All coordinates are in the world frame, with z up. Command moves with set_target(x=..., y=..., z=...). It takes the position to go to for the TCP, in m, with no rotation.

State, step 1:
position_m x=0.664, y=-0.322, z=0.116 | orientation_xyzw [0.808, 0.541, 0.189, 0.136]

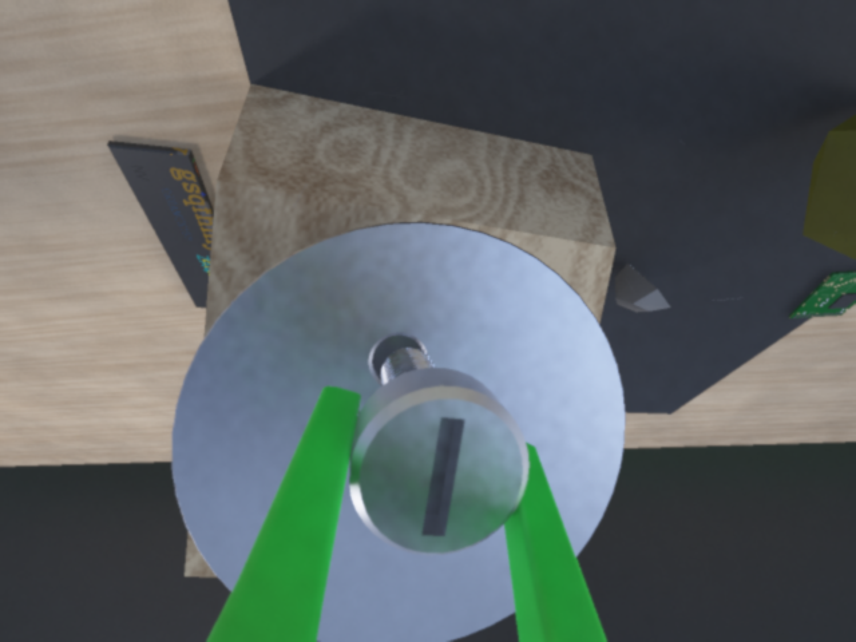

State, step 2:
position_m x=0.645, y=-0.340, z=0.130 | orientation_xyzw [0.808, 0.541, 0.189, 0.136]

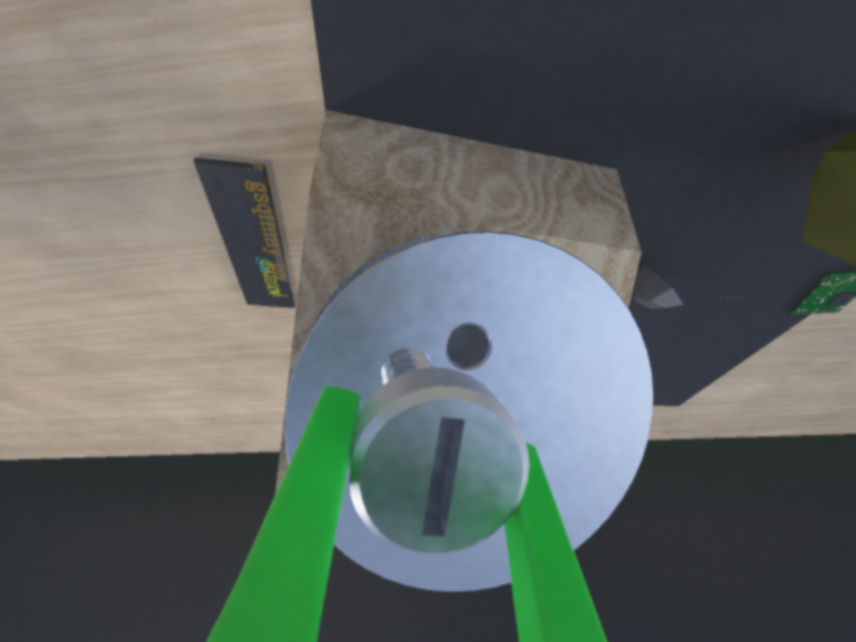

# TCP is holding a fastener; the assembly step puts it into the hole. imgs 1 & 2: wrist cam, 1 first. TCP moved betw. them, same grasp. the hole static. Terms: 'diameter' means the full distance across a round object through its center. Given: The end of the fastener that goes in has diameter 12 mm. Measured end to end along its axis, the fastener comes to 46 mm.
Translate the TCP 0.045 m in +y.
set_target(x=0.645, y=-0.295, z=0.130)
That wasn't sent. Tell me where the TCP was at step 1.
x=0.664, y=-0.322, z=0.116
